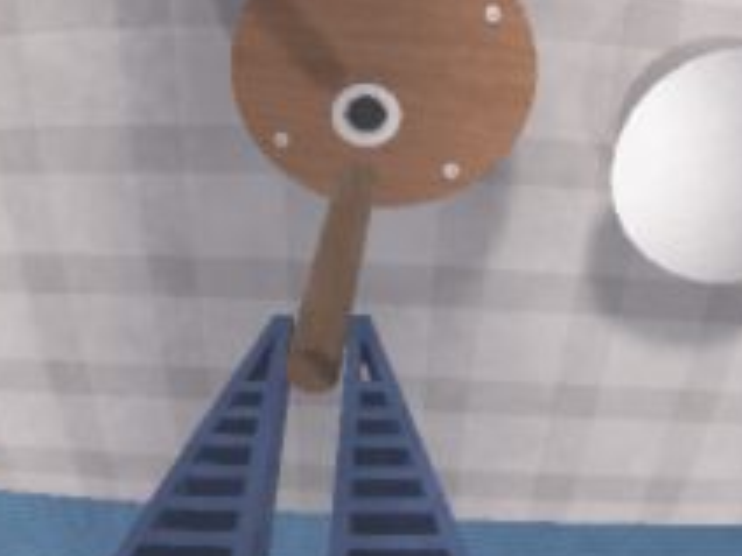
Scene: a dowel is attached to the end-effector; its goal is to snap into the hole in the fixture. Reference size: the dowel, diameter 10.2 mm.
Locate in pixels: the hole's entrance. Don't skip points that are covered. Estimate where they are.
(365, 115)
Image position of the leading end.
(359, 169)
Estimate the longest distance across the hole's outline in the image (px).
39 px
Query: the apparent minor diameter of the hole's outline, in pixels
35 px
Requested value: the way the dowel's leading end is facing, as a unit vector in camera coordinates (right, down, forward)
[0.07, -0.65, 0.76]
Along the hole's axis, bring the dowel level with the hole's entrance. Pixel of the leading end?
(365, 125)
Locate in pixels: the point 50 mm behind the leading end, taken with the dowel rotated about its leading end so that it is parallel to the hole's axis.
(345, 278)
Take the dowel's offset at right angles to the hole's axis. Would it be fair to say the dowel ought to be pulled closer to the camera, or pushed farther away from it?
pulled
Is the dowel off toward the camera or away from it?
away
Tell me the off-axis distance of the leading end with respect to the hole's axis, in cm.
0.30 cm
